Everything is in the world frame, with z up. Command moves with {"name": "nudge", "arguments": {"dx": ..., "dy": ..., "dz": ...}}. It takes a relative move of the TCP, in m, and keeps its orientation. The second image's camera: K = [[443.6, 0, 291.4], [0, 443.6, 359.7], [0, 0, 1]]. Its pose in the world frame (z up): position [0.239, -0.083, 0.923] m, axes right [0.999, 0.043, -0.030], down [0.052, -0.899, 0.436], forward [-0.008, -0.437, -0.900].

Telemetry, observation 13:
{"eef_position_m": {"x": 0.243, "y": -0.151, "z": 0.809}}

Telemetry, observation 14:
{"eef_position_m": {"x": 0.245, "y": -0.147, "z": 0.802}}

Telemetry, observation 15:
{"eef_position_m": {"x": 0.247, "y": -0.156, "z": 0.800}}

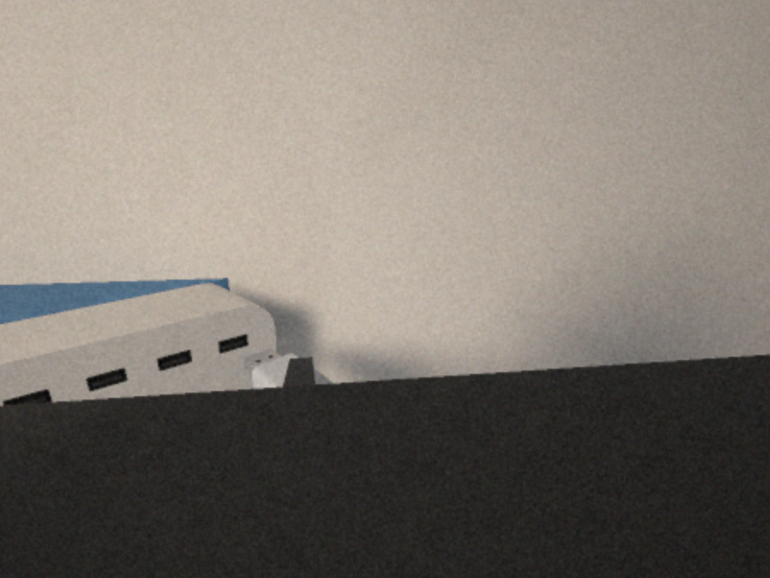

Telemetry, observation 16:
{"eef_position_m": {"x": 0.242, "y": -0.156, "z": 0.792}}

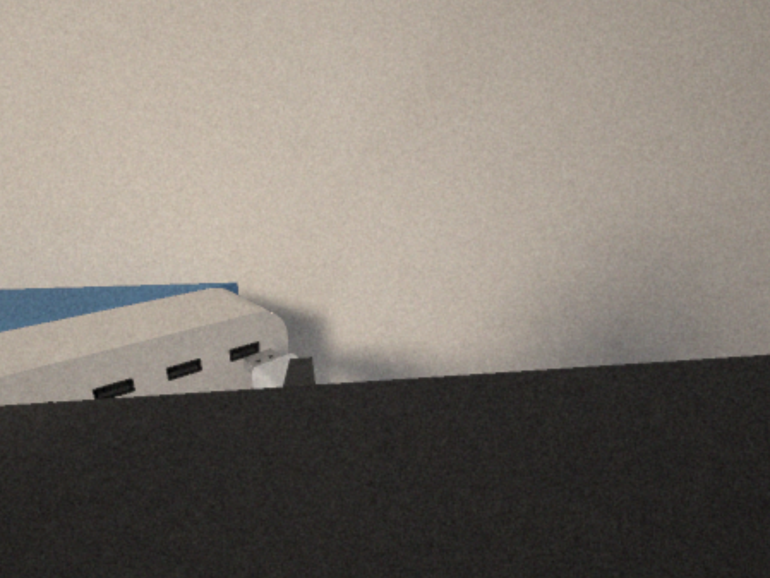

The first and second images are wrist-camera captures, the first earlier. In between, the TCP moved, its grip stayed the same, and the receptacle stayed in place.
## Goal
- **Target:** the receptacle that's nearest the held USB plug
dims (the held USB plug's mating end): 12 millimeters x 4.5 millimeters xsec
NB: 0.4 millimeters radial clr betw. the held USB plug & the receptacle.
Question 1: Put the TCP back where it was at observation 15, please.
{"name": "nudge", "arguments": {"dx": 0.005, "dy": 0.000, "dz": 0.008}}
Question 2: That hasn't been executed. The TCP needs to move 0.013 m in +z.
{"name": "nudge", "arguments": {"dx": 0.000, "dy": 0.000, "dz": 0.013}}
